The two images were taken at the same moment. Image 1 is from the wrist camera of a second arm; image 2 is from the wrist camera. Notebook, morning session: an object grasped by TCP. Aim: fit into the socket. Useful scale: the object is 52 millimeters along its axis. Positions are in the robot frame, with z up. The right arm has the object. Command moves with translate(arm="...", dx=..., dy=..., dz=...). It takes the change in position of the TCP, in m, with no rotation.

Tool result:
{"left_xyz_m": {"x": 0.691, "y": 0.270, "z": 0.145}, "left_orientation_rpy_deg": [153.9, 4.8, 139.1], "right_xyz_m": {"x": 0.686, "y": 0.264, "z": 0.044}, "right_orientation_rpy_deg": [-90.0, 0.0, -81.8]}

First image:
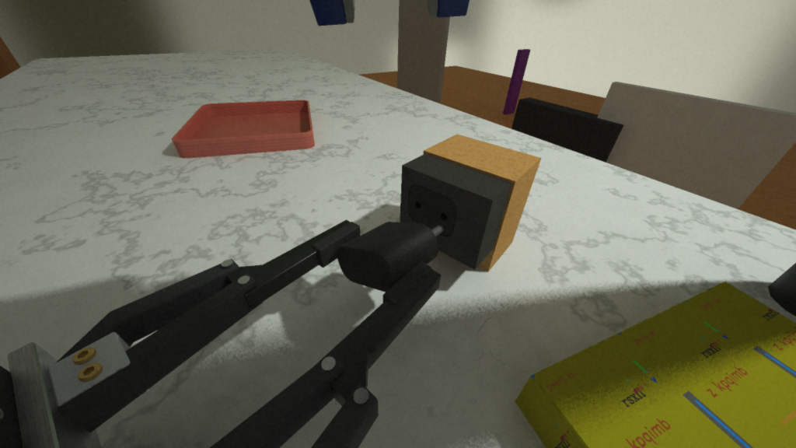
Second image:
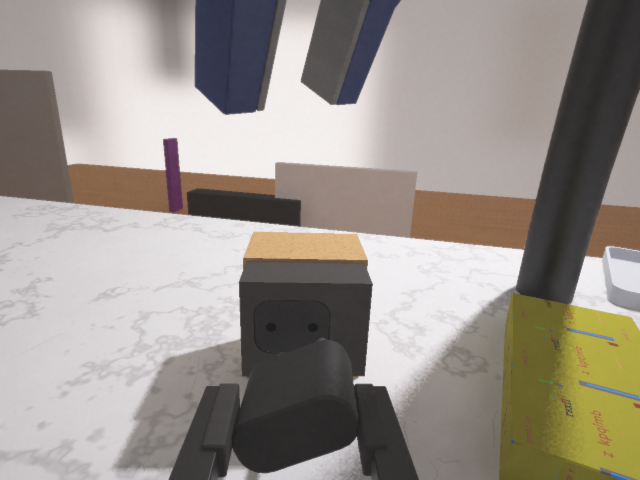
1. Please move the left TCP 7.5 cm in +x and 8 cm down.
translate(arm="left", dx=0.075, dy=0.000, dz=-0.080)
